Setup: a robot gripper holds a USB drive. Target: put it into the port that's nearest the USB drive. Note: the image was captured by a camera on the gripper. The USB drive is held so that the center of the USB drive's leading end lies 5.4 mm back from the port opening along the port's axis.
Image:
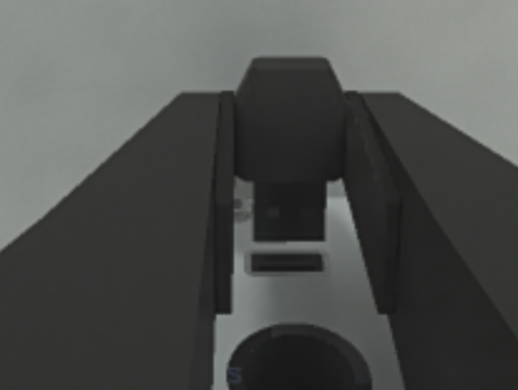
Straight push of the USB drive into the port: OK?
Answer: Yes. It's lined up and straight, so guide it straight in.
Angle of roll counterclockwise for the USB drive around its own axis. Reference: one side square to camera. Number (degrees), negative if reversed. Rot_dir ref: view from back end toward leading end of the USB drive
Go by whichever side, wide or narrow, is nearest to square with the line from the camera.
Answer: 4
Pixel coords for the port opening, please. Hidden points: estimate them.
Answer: (287, 262)
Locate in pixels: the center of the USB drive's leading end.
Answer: (288, 235)
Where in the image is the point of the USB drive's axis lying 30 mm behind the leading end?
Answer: (290, 68)
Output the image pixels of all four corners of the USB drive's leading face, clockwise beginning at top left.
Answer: (252, 227), (322, 227), (325, 242), (253, 243)
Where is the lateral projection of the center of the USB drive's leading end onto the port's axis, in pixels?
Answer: (287, 234)
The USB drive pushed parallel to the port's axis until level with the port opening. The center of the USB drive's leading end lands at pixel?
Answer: (287, 262)
